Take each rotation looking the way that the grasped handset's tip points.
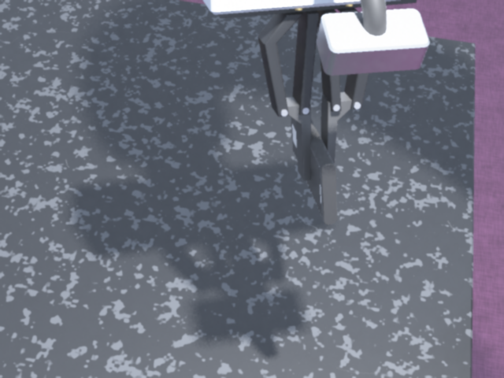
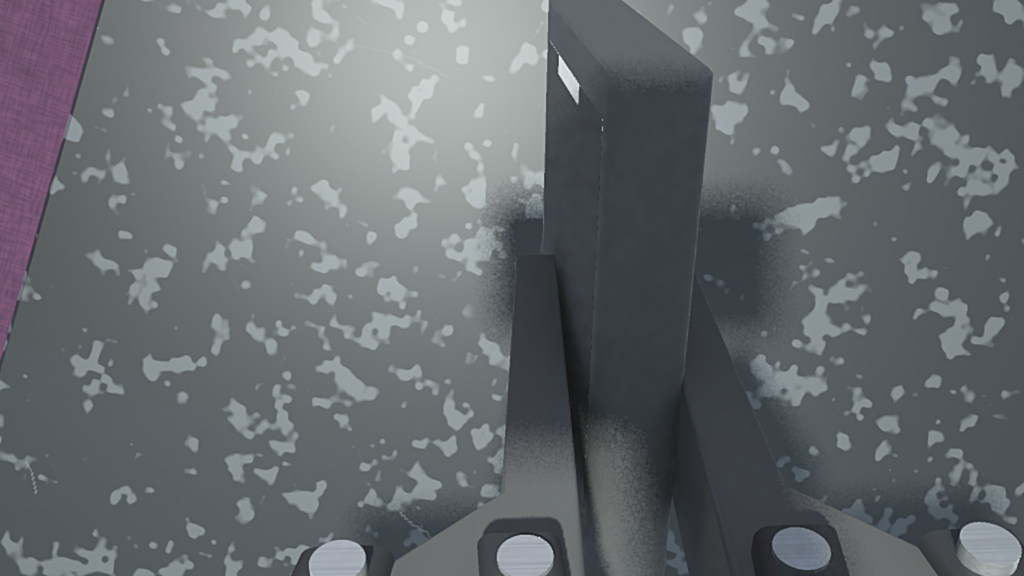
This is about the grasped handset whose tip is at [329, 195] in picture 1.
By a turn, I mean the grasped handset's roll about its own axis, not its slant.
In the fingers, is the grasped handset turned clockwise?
Yes
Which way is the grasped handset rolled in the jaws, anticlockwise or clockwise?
Clockwise
